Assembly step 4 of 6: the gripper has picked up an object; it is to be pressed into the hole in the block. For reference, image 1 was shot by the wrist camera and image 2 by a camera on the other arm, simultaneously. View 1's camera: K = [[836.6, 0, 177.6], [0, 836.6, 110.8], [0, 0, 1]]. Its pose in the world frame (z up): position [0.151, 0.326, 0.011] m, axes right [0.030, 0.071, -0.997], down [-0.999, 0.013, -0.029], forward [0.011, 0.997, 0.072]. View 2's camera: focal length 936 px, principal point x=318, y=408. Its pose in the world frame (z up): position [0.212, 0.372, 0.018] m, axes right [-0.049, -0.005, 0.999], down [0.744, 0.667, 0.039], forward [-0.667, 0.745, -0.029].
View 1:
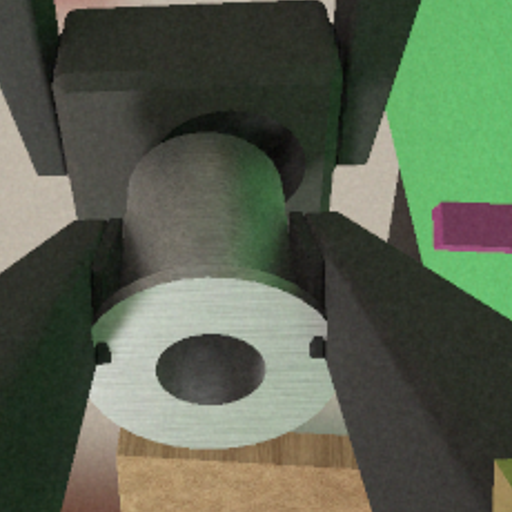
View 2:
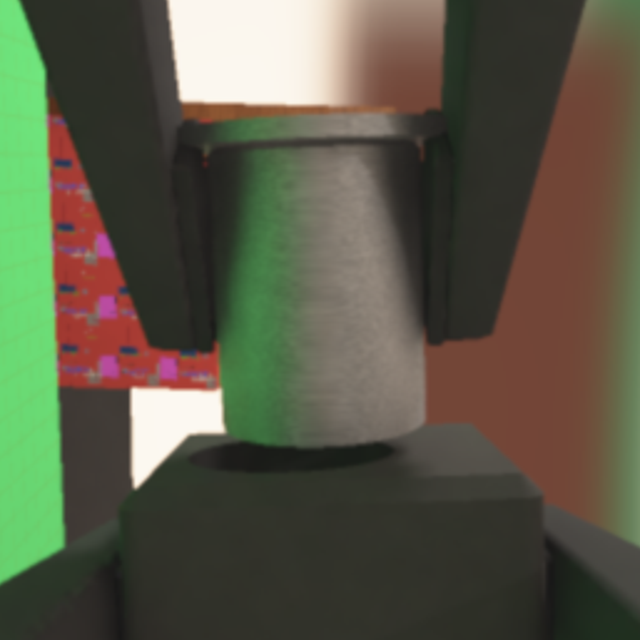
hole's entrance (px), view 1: x=228, y=169
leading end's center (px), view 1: x=205, y=194
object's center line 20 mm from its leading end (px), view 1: x=208, y=290
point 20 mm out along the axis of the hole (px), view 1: x=235, y=270
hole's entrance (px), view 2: x=291, y=452
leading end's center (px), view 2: x=323, y=420
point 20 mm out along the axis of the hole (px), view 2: x=284, y=278
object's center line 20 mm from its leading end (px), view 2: x=317, y=248
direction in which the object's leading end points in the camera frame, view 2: [0.04, 0.97, 0.22]
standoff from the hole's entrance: 3 mm
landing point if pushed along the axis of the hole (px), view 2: x=324, y=448
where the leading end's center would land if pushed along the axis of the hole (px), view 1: x=204, y=178
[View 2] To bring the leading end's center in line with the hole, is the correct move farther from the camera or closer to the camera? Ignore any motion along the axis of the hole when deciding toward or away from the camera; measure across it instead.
closer
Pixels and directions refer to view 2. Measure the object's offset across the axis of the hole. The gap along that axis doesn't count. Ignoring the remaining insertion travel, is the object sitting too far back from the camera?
Yes.
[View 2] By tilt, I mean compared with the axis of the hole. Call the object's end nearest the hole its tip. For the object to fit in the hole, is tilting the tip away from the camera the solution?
No
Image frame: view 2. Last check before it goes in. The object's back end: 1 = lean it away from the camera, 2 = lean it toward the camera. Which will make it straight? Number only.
1
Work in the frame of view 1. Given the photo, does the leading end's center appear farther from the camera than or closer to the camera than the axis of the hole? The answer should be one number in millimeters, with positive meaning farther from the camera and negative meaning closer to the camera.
2
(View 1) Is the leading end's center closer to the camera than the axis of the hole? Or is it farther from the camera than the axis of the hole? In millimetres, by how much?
2 mm farther
